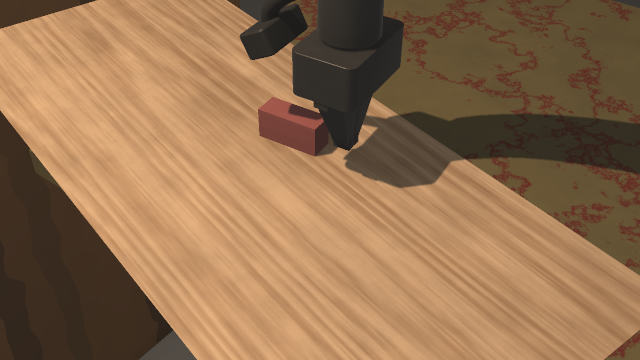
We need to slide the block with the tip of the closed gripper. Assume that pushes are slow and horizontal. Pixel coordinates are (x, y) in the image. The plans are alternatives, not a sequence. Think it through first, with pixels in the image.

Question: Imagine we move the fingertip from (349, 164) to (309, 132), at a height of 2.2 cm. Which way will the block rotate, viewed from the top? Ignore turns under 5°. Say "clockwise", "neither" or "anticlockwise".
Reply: Center of mass: (293, 126)
The line of the push goes through the center of mass.
That leaves almost no lever to turn it.
Answer: neither

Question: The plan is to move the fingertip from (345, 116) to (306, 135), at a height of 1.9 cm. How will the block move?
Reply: Center of mass: (293, 126)
Looking along the push, its line passes 2.3 cm left of the center of mass.
Pushing on the left turns it clockwise.
Answer: It slides, and turns clockwise by about 50° (seen from above).

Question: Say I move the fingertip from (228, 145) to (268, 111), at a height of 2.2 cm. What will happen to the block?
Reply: Center of mass: (293, 126)
Looking along the push, its line passes 2.6 cm left of the center of mass.
Pushing on the left turns it clockwise.
Answer: It slides, and turns clockwise by about 30° (seen from above).

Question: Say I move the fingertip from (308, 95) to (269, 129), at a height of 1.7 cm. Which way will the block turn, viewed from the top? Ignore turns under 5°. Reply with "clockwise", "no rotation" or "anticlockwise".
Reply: Center of mass: (293, 126)
Looking along the push, its line passes 1.4 cm right of the center of mass.
Pushing on the right turns it counterclockwise.
Answer: anticlockwise

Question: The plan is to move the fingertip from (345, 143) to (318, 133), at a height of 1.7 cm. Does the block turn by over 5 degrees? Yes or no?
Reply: Center of mass: (293, 126)
The line of the push goes through the center of mass.
That leaves almost no lever to turn it.
Answer: No

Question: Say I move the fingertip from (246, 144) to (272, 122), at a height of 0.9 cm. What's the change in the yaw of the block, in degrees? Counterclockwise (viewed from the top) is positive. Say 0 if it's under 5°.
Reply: Center of mass: (293, 126)
Looking along the push, its line passes 2.4 cm left of the center of mass.
Pushing on the left turns it clockwise.
Answer: -44

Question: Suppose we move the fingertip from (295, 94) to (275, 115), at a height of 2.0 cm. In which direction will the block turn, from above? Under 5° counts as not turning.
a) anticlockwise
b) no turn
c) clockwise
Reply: Center of mass: (293, 126)
Looking along the push, its line passes 1.9 cm right of the center of mass.
Pushing on the right turns it counterclockwise.
Answer: a

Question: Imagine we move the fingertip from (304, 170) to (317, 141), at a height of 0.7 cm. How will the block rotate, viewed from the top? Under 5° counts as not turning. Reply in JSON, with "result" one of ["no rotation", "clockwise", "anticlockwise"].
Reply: Center of mass: (293, 126)
Looking along the push, its line passes 2.4 cm right of the center of mass.
Pushing on the right turns it counterclockwise.
Answer: {"result": "anticlockwise"}
